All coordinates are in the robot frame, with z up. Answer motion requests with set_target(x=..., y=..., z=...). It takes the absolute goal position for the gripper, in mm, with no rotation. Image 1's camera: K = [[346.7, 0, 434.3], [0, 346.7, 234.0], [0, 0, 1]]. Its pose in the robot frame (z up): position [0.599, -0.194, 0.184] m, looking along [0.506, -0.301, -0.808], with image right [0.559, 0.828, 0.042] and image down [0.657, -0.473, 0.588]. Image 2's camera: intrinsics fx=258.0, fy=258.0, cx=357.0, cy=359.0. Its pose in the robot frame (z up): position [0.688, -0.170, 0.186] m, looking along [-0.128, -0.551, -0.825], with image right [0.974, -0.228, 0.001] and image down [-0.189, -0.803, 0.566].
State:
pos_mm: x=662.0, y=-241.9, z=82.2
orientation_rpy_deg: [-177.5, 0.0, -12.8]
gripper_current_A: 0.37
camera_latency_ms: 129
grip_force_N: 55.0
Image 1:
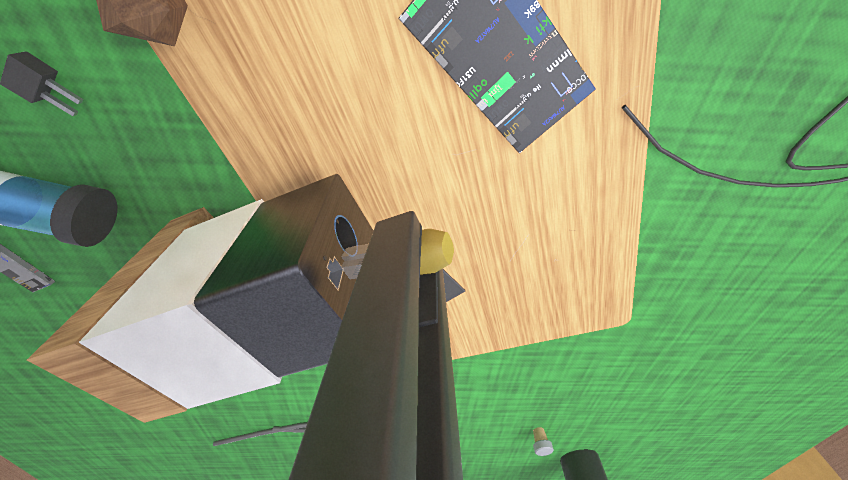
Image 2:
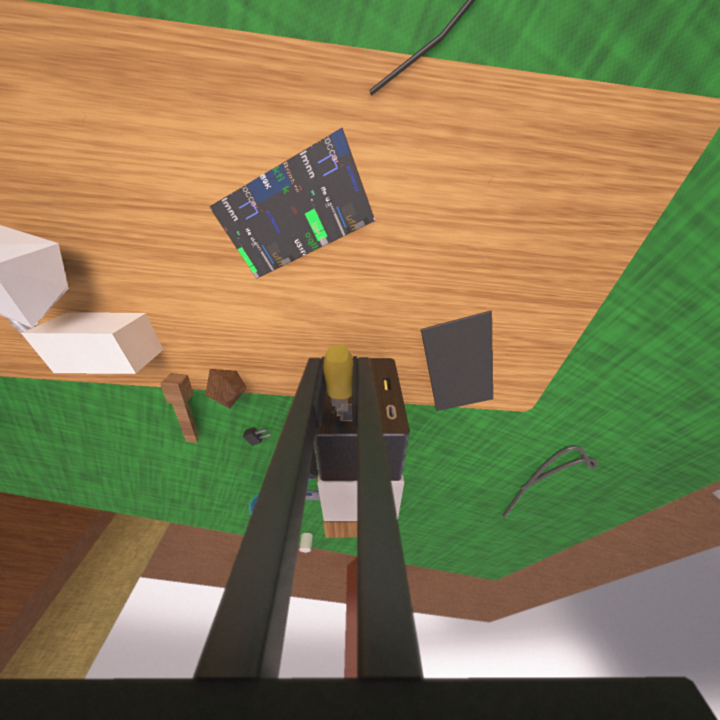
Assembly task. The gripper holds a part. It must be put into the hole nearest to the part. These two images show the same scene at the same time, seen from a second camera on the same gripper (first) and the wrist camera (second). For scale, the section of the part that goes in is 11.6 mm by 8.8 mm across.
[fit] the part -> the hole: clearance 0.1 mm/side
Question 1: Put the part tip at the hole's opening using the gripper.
set_target(x=662.9, y=-250.5, z=81.8)
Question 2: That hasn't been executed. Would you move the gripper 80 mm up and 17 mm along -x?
set_target(x=645.0, y=-241.9, z=162.2)
